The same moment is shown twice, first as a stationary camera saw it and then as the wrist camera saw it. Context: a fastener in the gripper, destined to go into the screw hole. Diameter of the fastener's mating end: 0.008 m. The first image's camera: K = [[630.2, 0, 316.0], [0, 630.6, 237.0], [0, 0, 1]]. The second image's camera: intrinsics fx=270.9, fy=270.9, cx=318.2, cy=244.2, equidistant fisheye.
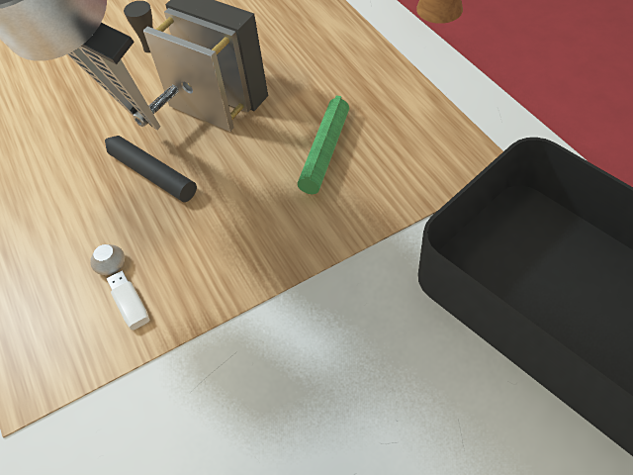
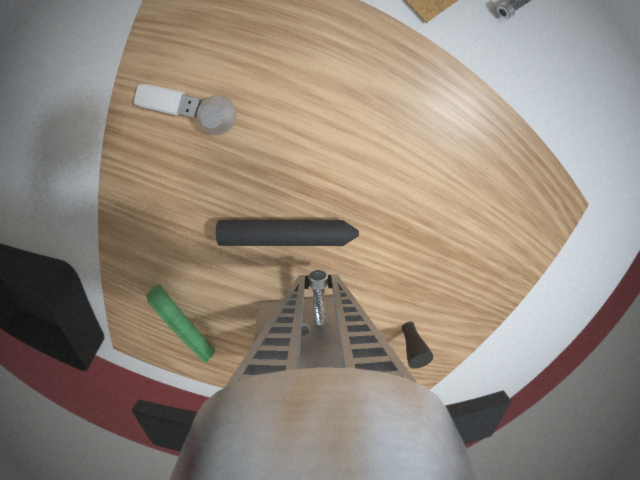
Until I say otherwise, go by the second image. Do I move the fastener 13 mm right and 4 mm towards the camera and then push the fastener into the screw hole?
No. That move goes the wrong way. Swing the fastener's back end 3.4° left, pivoting on its tip. Shift the fastener 13 mm left and 4 mm towards the camera. Then push it straight in.
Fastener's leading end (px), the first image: (175, 88)
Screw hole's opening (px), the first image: (186, 87)
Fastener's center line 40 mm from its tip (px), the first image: (141, 118)
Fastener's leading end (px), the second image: (319, 321)
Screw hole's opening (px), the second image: (302, 329)
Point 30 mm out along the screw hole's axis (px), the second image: (297, 299)
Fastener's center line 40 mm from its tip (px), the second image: (318, 279)
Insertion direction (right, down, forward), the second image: [0.08, 0.85, 0.52]
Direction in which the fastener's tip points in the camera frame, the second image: [0.02, 0.86, 0.52]
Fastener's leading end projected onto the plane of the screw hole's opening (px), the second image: (319, 322)
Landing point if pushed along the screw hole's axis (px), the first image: (176, 87)
